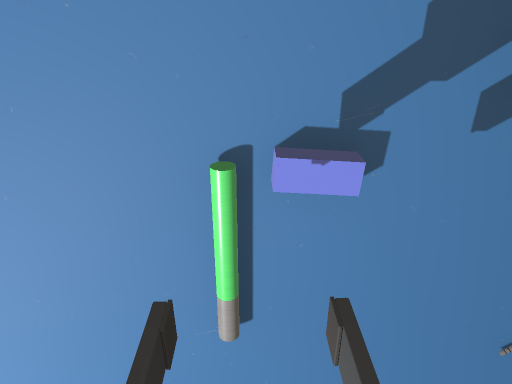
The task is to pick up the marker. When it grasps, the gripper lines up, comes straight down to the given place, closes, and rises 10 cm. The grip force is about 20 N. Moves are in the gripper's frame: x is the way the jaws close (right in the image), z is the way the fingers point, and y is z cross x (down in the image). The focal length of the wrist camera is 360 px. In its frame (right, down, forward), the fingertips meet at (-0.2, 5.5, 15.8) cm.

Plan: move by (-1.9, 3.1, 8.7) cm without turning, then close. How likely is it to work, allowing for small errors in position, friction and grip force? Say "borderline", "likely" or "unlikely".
likely
